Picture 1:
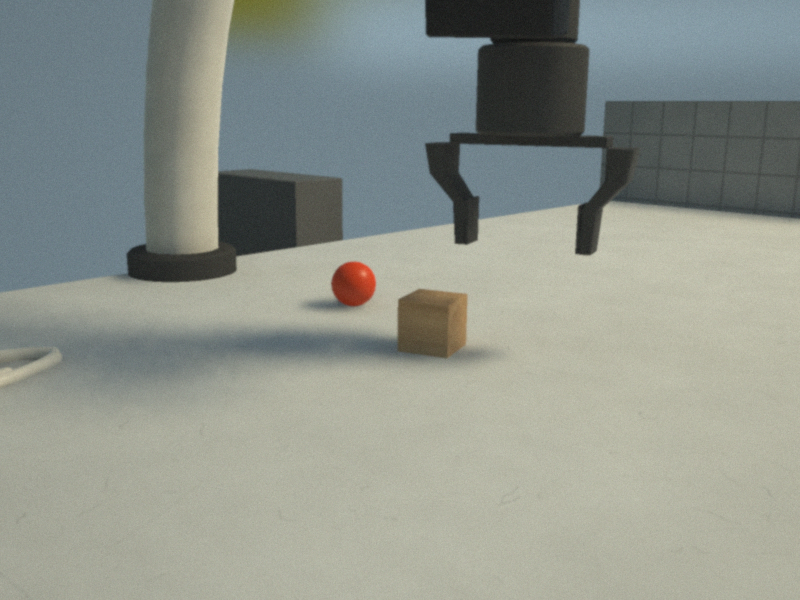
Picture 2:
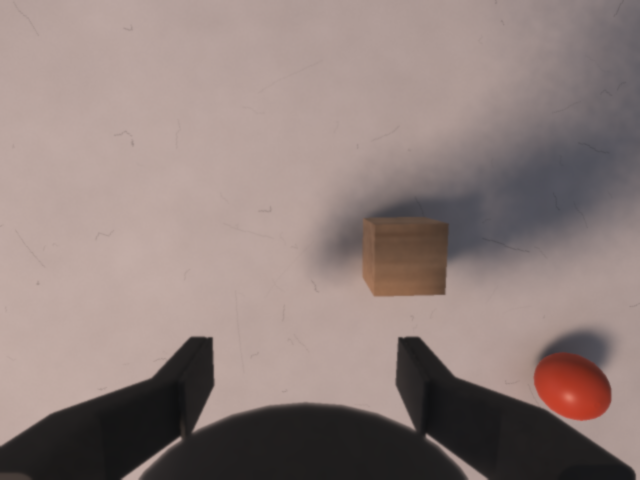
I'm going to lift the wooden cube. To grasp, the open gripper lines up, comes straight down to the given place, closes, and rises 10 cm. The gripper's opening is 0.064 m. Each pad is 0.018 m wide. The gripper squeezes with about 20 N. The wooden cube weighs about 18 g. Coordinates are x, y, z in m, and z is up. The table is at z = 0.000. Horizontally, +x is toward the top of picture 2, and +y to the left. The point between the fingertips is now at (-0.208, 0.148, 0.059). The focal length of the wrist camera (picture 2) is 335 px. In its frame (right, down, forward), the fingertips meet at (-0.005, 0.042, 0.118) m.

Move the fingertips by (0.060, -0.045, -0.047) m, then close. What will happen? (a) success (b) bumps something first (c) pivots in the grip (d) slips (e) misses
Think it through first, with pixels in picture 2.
Open fingertips: (334, 186) and (470, 189)
Their height above the table: 0.012 m
Way in: clear.
Between the pads: nothing. They close 0.005 m to the side of it.
Answer: e
